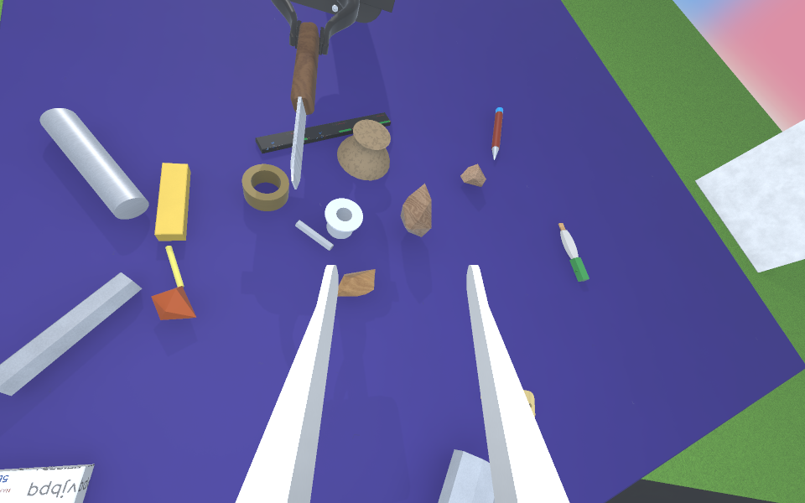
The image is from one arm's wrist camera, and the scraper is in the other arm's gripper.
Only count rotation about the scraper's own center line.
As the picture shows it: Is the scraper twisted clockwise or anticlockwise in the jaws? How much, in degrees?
anticlockwise, 17.1°
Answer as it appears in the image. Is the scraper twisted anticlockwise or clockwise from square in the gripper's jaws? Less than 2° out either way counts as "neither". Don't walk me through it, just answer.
anticlockwise
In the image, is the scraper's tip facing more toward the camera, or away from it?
toward
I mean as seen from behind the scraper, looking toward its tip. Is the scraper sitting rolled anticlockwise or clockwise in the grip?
clockwise
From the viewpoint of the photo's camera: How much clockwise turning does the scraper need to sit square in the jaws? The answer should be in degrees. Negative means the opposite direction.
17.1
